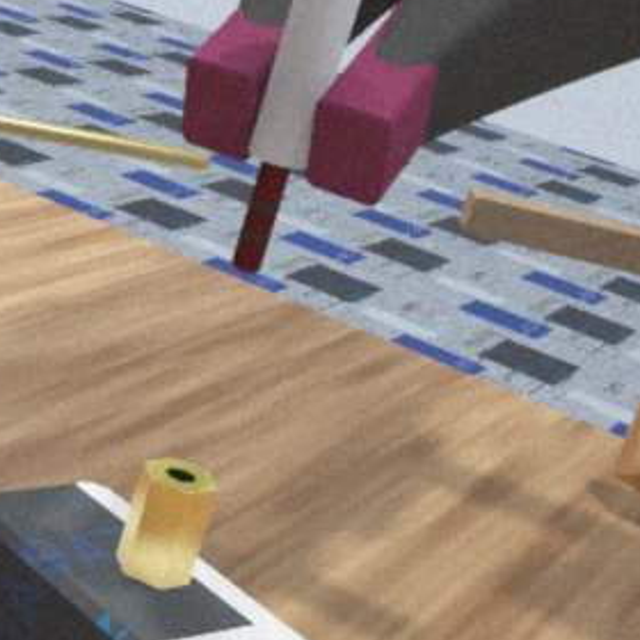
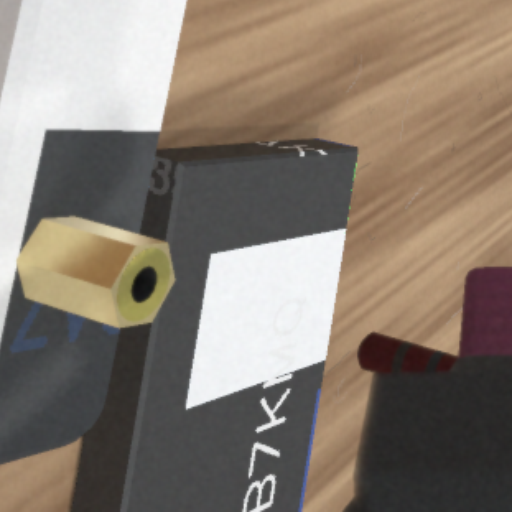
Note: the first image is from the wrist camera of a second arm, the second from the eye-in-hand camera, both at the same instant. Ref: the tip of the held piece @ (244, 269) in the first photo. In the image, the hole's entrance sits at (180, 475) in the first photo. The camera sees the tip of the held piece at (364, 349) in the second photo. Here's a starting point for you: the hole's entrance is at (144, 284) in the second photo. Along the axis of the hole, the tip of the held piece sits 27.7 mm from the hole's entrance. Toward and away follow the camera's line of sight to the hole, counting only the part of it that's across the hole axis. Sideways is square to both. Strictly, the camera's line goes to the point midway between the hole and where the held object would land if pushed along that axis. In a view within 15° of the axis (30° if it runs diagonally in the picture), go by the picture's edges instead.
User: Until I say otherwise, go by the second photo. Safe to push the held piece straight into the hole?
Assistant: Yes. It's lined up and straight, so push it straight in.
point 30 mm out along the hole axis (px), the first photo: (248, 251)
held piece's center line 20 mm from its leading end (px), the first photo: (293, 109)
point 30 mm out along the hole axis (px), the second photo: (385, 357)
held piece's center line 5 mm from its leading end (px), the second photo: (409, 362)
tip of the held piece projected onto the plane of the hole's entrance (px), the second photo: (144, 283)
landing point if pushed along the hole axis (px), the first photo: (181, 476)
